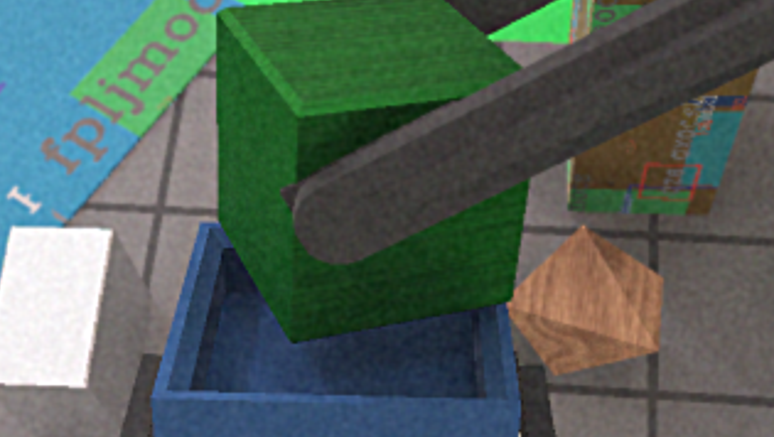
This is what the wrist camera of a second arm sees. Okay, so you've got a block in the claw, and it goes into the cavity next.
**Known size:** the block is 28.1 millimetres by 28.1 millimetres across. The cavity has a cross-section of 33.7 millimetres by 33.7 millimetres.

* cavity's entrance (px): [343, 304]
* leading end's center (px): [359, 264]
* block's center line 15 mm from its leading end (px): [366, 158]
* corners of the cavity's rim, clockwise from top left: [222, 234], [473, 241], [488, 388], [186, 380]
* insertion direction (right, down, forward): [-0.03, 0.85, 0.52]
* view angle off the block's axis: 57 degrees
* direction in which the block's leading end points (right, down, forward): [-0.08, 0.83, 0.55]
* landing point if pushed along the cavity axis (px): [359, 287]
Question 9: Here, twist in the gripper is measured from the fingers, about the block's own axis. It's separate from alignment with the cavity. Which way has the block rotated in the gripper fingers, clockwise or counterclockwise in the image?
Counterclockwise
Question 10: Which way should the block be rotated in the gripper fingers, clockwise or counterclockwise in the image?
Clockwise
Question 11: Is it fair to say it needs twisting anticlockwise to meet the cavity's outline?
No
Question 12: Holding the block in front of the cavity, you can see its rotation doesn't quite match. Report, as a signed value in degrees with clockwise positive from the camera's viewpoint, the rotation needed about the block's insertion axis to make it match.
+24 degrees
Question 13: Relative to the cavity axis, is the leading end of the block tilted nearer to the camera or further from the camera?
further
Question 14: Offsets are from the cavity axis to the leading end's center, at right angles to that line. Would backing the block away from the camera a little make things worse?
Yes
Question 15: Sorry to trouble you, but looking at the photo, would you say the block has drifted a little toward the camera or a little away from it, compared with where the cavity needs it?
away
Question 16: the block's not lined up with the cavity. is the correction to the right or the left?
to the left
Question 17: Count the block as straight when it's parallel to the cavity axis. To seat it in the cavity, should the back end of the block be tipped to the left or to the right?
left
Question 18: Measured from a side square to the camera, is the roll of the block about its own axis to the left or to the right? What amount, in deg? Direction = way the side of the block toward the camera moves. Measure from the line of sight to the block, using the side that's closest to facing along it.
right, 24 degrees
